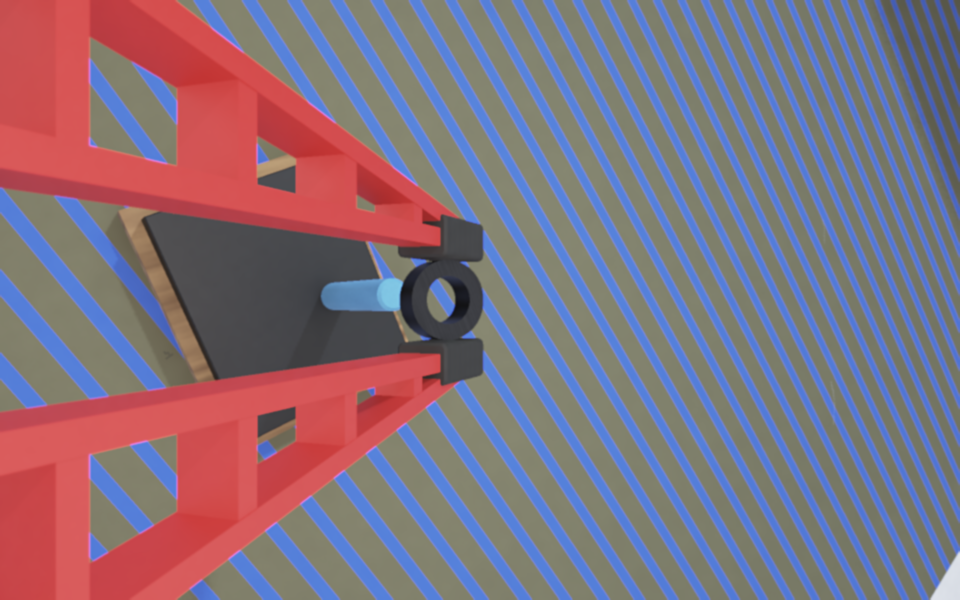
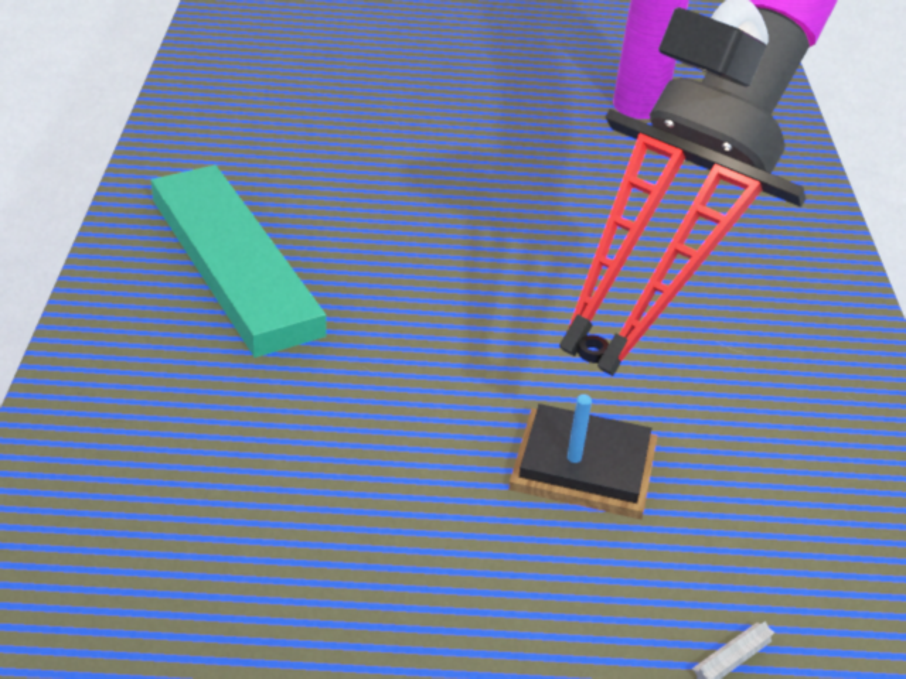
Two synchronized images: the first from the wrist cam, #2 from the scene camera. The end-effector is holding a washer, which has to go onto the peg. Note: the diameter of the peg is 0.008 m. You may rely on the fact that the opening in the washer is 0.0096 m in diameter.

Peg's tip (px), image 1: (393, 294)
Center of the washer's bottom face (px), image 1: (434, 300)
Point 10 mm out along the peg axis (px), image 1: (410, 294)
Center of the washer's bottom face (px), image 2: (592, 353)
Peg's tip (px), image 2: (584, 398)
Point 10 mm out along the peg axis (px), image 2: (587, 384)
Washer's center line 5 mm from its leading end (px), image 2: (594, 346)
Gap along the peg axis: 29.0 mm
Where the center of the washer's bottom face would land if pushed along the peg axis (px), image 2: (585, 394)
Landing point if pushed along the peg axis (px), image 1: (381, 300)

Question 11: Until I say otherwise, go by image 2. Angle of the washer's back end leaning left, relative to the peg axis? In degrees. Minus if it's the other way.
0

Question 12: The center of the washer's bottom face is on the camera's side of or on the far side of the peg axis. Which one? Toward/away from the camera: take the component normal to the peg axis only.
Far side

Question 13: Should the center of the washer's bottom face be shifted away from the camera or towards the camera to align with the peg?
Towards

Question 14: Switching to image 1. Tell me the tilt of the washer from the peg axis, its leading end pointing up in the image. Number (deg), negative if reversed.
0
